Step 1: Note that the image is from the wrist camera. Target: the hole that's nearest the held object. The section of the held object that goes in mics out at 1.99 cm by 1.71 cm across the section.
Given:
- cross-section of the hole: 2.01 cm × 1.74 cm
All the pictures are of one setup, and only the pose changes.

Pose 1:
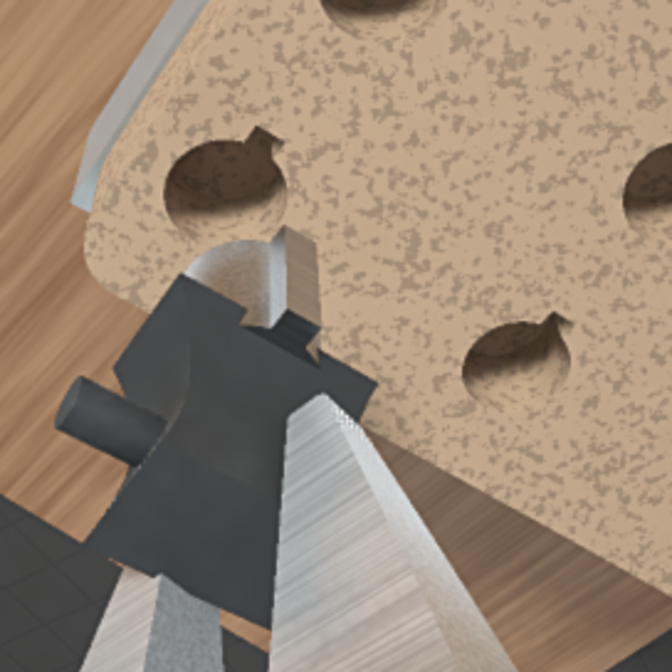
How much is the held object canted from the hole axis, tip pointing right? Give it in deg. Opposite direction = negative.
0.8
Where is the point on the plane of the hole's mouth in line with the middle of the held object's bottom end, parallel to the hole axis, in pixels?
(248, 201)

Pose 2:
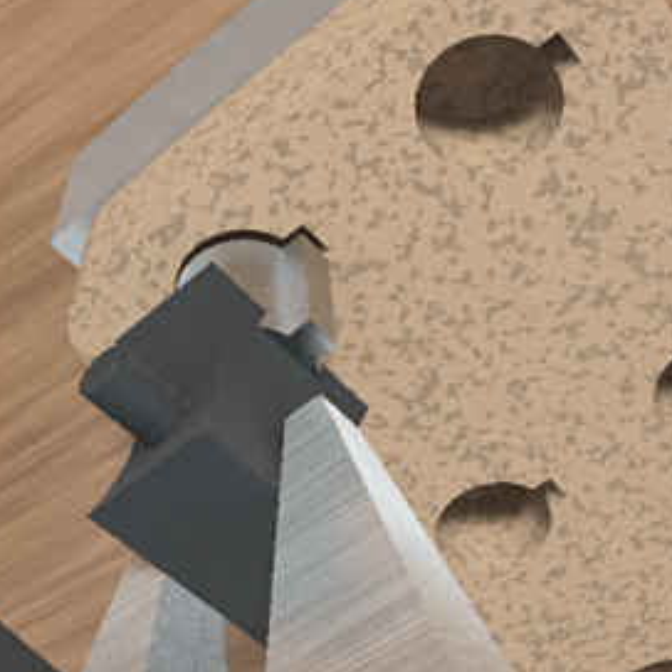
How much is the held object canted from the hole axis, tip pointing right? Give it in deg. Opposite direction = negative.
0.0
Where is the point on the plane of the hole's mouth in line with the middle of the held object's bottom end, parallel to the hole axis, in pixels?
(244, 291)

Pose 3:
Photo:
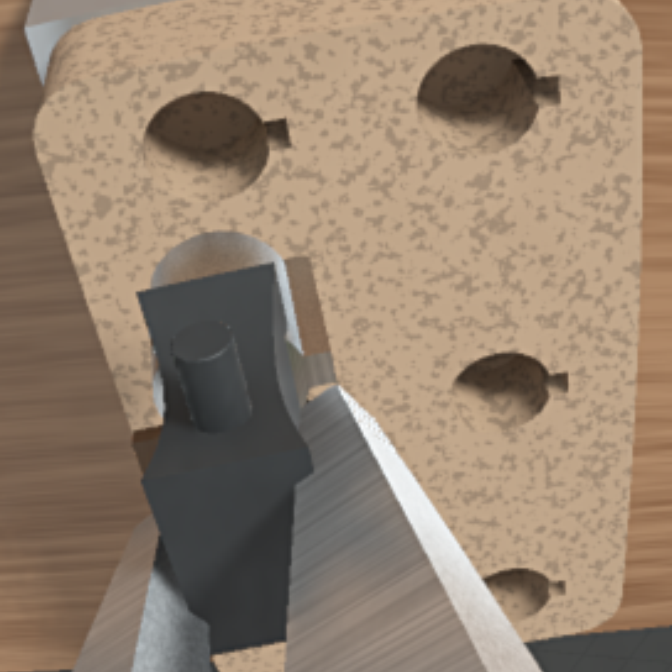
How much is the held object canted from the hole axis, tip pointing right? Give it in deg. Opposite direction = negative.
-2.1
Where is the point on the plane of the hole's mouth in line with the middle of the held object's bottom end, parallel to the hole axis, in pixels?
(213, 180)

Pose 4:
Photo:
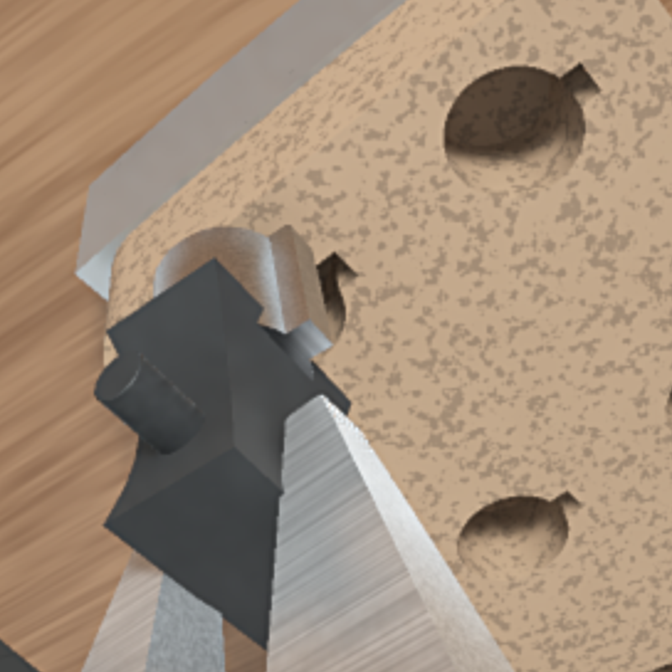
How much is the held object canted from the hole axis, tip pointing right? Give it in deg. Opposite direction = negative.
-1.6
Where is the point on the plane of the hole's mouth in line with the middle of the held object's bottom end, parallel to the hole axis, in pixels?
(223, 270)

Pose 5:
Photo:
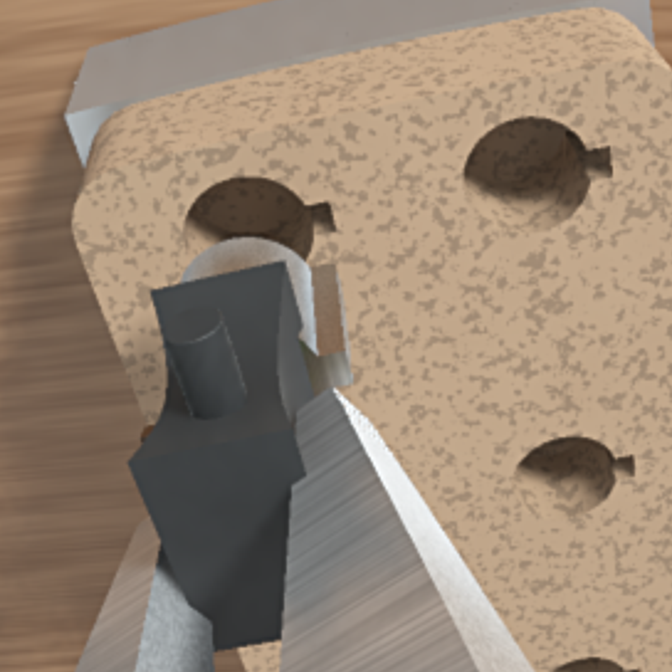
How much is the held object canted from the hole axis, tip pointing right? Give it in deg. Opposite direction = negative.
0.1
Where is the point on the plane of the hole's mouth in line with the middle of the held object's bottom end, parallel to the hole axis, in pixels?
(248, 234)

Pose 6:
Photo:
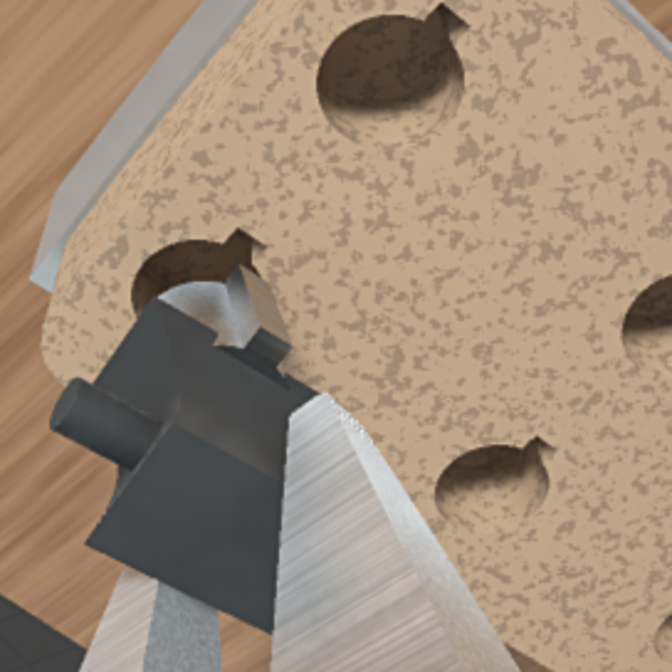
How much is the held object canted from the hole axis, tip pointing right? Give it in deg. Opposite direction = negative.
-6.6
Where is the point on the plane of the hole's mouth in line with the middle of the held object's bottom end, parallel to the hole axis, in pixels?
(203, 309)

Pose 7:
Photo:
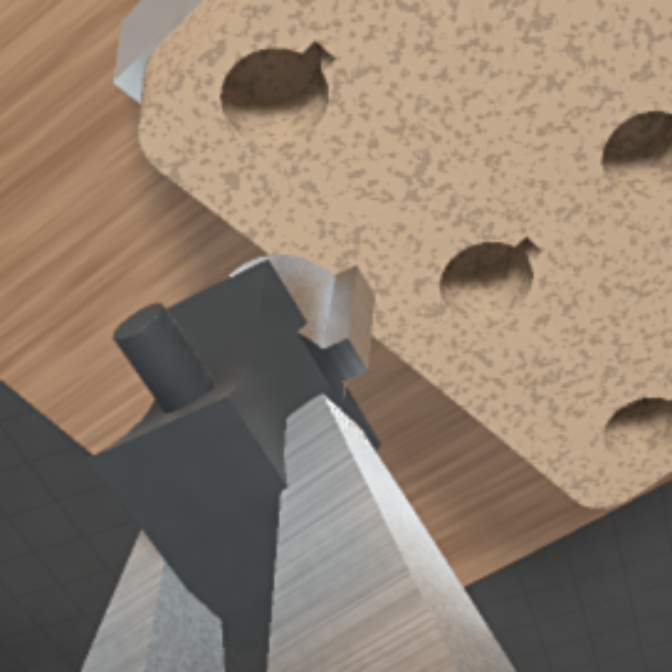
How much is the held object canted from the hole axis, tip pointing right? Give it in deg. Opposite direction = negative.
9.0
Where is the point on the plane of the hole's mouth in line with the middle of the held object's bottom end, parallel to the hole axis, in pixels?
(262, 111)

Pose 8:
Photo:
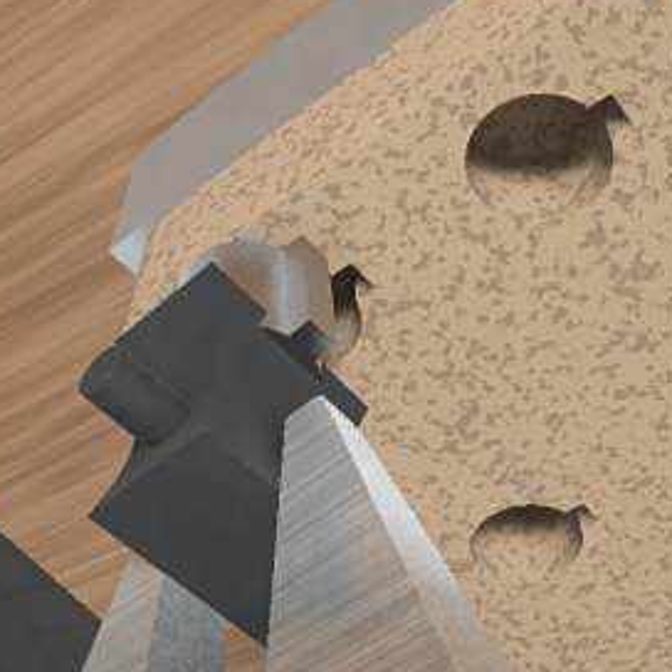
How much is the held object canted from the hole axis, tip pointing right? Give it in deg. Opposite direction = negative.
-3.9
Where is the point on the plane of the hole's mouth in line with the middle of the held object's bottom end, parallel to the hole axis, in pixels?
(246, 282)
